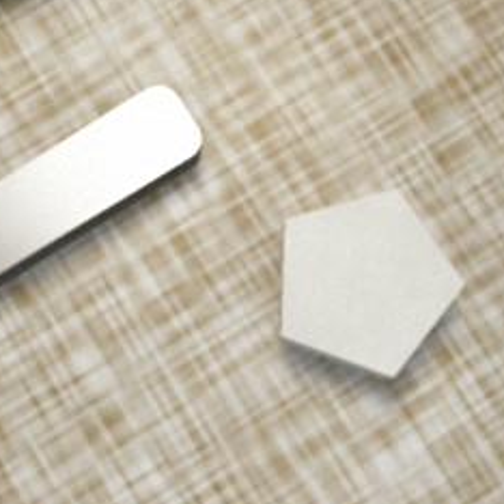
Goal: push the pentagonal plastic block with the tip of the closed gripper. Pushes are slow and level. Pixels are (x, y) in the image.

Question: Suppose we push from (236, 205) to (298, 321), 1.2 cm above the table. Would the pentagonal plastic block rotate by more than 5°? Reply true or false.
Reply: true

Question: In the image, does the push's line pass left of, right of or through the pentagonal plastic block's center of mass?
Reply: Left of it
